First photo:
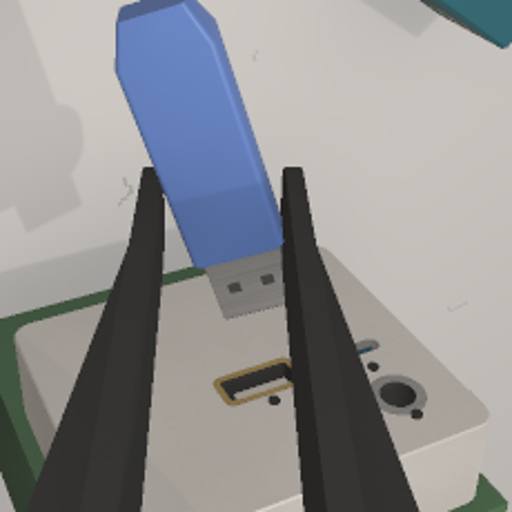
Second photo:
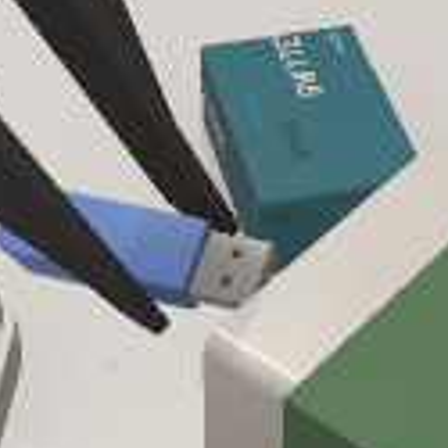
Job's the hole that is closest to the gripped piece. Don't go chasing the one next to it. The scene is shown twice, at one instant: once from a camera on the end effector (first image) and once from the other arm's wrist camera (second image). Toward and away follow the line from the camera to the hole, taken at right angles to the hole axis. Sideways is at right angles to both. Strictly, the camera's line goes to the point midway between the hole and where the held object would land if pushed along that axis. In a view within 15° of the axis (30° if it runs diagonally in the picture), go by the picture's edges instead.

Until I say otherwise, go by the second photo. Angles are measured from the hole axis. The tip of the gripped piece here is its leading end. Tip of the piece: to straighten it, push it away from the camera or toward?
Toward

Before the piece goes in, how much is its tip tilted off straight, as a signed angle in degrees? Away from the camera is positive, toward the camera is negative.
+4°

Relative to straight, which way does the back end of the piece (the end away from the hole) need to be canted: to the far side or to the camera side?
Far side

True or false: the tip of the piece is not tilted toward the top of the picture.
False

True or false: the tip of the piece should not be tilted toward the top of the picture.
True

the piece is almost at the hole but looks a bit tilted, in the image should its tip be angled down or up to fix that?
its tip should be angled down.
